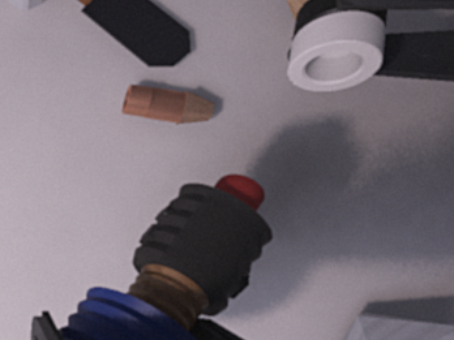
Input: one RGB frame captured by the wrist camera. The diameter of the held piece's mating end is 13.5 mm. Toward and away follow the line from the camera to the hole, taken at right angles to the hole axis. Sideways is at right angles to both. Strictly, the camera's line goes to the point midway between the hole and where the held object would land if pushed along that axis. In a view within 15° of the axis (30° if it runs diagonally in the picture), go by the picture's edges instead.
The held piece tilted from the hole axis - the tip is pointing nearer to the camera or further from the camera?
further

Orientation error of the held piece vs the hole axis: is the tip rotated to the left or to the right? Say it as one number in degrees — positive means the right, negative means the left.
18

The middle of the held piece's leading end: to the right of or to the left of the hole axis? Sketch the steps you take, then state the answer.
Tip at [241, 189], hole at [332, 68]
Gap along the axis ≈ 49.7 mm
Pushed straight in, it lands at [264, 52]
Its miss has a component of 71.4 px to the left
Scale that way ≈ 3.85 px/mm
Offset = 71.4 / 3.85 = 18.5 mm
Answer: left

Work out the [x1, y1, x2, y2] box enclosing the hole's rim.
[304, 52, 361, 83]

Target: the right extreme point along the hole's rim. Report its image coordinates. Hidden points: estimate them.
[361, 66]

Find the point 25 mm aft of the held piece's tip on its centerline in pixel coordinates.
[197, 252]

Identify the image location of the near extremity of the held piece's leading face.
[243, 175]

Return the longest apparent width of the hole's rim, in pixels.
58 px

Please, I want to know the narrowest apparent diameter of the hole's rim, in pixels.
29 px

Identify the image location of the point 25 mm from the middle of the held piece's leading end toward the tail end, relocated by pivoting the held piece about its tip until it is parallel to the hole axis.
[227, 266]
